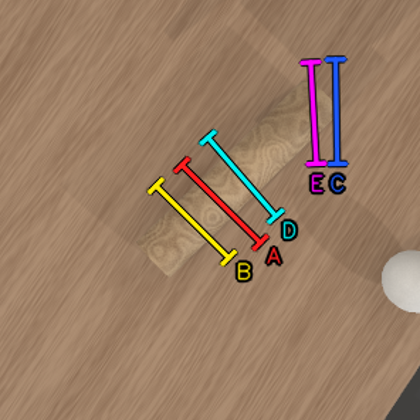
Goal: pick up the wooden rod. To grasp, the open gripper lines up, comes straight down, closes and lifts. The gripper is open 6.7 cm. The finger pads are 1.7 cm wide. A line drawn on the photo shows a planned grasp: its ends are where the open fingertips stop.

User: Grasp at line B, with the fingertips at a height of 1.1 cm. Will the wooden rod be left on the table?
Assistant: No.
